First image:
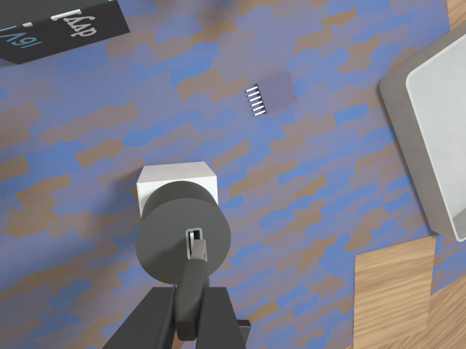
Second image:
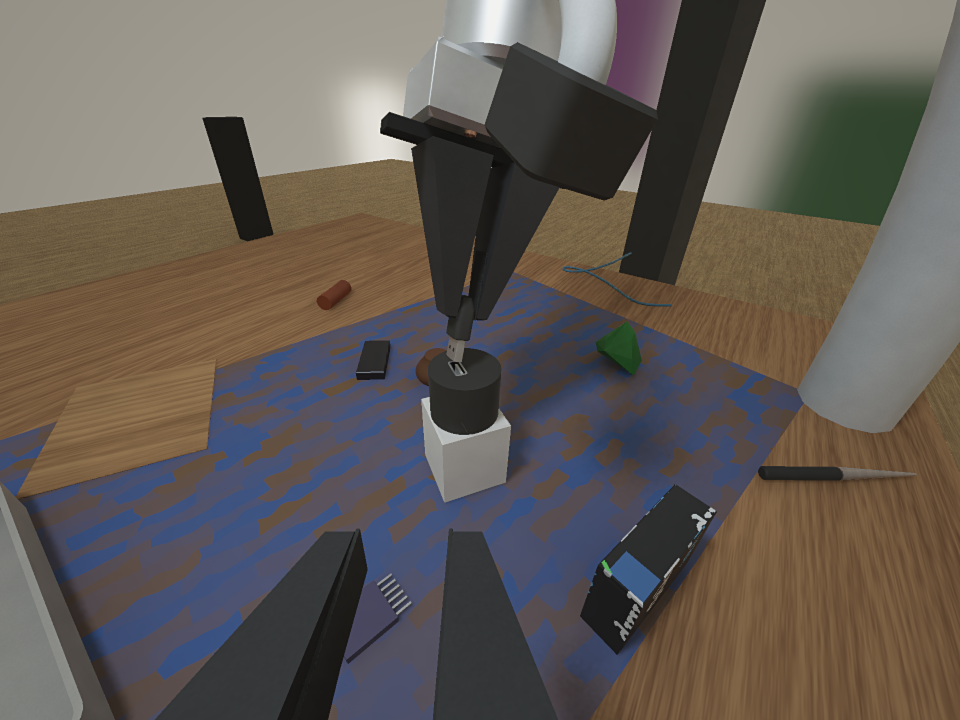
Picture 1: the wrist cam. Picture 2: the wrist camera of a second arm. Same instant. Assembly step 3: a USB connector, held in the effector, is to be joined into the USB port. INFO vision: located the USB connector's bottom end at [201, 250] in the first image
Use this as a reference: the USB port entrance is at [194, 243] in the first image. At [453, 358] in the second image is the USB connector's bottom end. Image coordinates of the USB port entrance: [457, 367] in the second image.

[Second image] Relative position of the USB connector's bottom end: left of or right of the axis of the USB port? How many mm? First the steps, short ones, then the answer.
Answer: Tip at [453, 358], USB port at [457, 367]
Gap along the axis ≈ 6.3 mm
Pushed straight in, it lands at [454, 368]
Its miss has a component of 3.4 px left
Scale that way ≈ 1.85 px/mm
Offset = 3.4 / 1.85 = 1.8 mm
Final answer: Left, 1.8 mm
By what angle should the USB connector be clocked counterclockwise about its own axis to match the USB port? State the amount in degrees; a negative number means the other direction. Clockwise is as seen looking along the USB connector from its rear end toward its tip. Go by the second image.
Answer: 0
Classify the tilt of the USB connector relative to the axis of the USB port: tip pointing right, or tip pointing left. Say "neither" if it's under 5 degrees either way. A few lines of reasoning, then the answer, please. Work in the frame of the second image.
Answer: Tip at [453, 358]
30 mm back along its center line: [463, 303]
If it were straight, that would be at [453, 307]
The difference has a component of 10.5 px right
At about 2.0 px/mm, that's 10.5 / 2.0 = 5.2 mm
Its rear end leans asin(5.2 / 30) = 10° that way, so its tip points left
Final answer: Left
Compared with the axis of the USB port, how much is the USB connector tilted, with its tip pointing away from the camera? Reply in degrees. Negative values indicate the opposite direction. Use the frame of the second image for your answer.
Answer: -18
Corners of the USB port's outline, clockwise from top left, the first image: [187, 231], [199, 229], [201, 255], [190, 257]
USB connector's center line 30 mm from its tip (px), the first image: [188, 319]
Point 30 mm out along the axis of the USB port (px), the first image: [204, 286]
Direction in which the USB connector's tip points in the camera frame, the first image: [0.00, -0.44, 0.90]
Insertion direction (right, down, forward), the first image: [-0.27, -0.21, 0.94]
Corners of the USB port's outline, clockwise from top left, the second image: [449, 362], [457, 361], [465, 373], [457, 375]
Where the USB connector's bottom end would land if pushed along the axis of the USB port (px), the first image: [199, 243]
